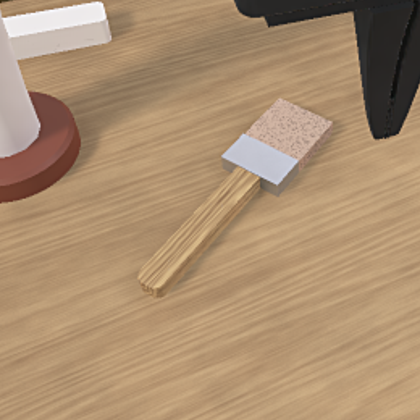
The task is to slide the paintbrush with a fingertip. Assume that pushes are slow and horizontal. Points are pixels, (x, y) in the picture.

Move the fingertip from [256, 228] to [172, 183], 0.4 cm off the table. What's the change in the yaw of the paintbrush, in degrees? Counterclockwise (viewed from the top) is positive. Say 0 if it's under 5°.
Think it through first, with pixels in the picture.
In the picture, it goes mostly left.
The center of mass is at [250, 175].
The push's line passes below the center of mass.
Pushing left, below the center of mass, turns it clockwise.
Answer: -36
